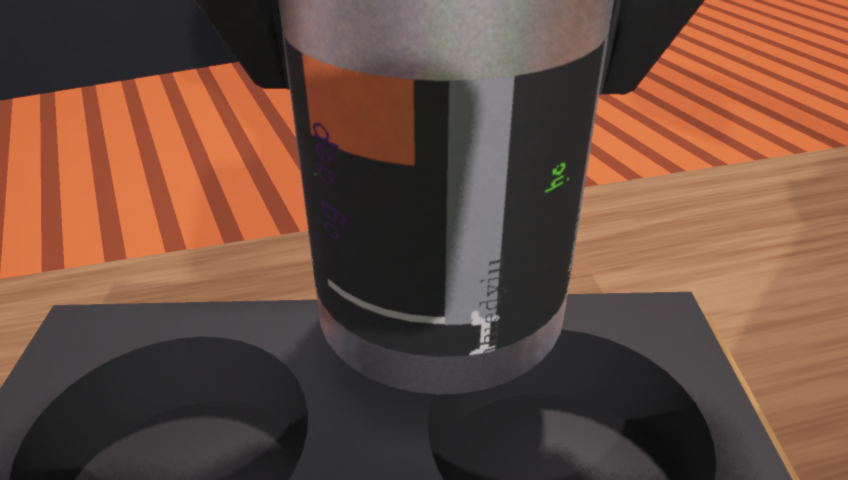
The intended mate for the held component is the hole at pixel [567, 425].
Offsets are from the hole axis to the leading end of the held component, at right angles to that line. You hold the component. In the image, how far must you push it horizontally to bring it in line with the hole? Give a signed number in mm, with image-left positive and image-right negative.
-28 mm
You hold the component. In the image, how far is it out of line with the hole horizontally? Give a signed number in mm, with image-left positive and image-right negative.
+28 mm
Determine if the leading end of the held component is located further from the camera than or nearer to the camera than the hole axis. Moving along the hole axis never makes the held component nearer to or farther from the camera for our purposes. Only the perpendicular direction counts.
further
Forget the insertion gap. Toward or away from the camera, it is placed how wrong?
Too far away from the camera
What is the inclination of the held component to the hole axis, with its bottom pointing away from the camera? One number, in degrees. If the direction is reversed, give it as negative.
0.1
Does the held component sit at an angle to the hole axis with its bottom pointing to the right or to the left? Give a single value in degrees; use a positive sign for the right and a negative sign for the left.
-0.1
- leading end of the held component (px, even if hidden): (440, 307)
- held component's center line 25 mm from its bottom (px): (441, 212)
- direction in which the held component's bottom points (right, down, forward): [0.00, 0.81, 0.59]
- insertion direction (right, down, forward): [0.01, 0.81, 0.58]
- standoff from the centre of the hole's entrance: 0.6 cm
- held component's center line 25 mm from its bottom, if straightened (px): (441, 212)
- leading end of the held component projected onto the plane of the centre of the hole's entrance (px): (440, 328)
